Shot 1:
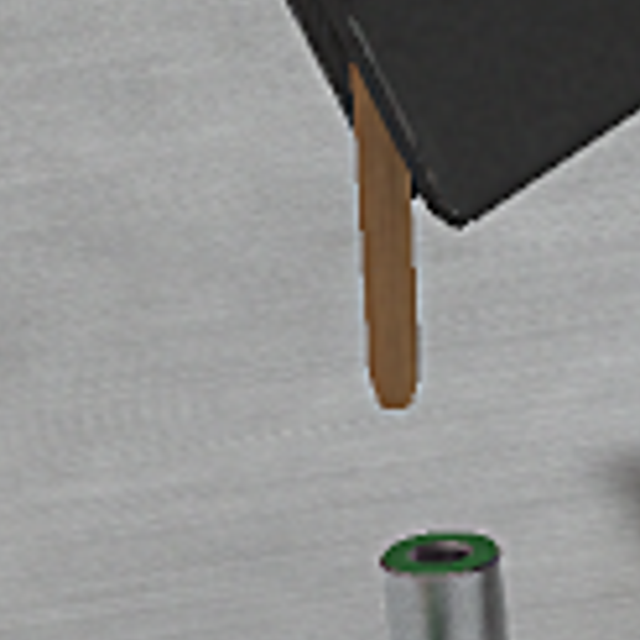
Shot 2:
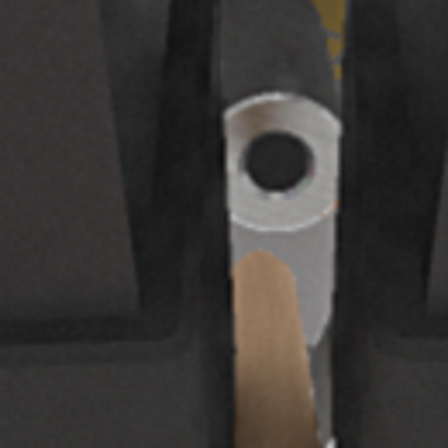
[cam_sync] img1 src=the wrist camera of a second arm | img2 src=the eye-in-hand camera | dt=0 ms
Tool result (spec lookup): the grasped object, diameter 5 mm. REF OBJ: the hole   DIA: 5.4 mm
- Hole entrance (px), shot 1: (440, 552)
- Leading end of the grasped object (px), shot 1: (395, 403)
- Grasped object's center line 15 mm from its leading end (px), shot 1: (387, 245)
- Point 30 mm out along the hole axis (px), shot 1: (413, 244)
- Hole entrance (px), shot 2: (276, 165)
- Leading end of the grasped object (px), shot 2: (258, 270)
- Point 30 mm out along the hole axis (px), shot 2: (287, 332)
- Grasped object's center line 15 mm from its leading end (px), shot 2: (268, 363)
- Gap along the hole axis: 15.0 mm
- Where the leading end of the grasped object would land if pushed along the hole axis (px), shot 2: (257, 196)
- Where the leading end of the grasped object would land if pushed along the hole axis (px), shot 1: (409, 552)

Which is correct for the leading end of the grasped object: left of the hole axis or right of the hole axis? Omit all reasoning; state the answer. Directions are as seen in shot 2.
Left

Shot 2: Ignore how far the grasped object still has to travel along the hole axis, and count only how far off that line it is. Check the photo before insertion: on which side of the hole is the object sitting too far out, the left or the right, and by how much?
The left, 1.7 mm

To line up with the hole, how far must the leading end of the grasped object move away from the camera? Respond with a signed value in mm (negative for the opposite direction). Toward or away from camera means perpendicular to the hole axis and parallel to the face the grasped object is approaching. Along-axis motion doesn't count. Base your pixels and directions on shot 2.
-2.7

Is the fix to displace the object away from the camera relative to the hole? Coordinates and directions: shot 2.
No

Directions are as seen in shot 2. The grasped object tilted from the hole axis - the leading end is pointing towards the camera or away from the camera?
Away

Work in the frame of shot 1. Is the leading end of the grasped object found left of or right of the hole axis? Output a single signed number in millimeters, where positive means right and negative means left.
-3.1

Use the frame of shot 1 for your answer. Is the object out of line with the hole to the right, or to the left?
left
